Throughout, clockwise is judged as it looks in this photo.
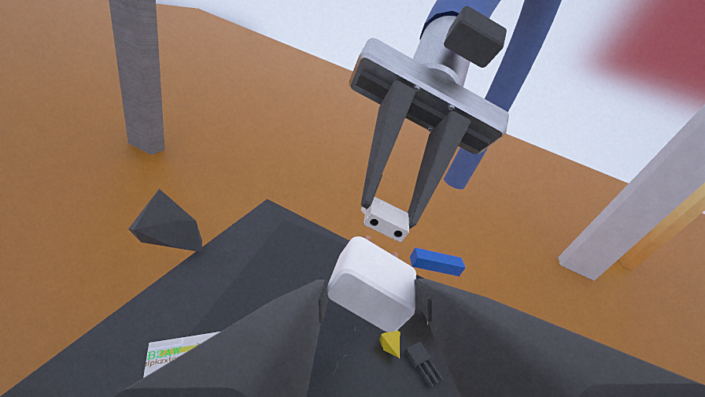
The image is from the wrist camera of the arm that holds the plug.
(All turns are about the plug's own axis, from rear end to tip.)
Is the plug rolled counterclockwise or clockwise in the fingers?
Clockwise
